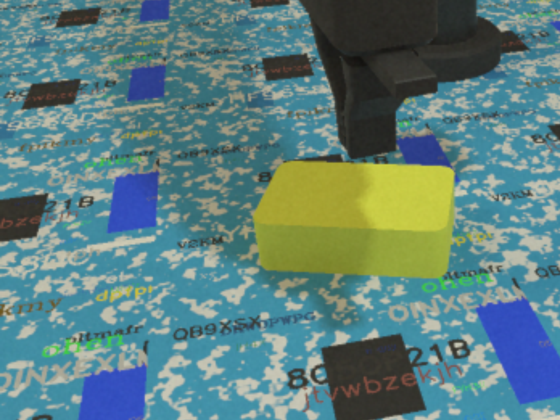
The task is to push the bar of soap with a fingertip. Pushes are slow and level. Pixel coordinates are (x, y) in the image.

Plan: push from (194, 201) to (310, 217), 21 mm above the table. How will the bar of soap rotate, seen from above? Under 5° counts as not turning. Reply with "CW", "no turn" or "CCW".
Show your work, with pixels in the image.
In the image, it goes mostly right.
The center of mass is at (359, 216). Projected to the push's height, it's at (358, 201).
The push's line passes below the center of mass.
Pushing right, below the center of mass, turns it counterclockwise.
Answer: CCW
